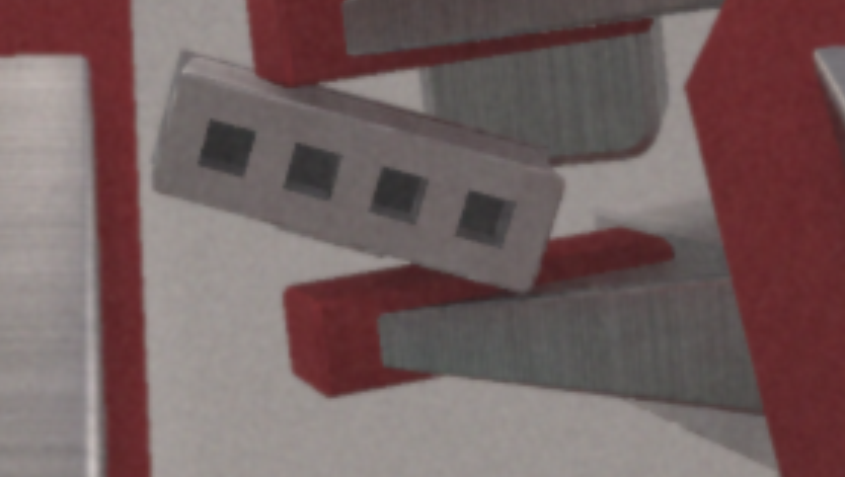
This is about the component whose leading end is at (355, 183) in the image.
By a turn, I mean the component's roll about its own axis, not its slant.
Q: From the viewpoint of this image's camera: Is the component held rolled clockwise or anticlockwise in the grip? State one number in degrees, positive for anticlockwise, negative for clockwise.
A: -23
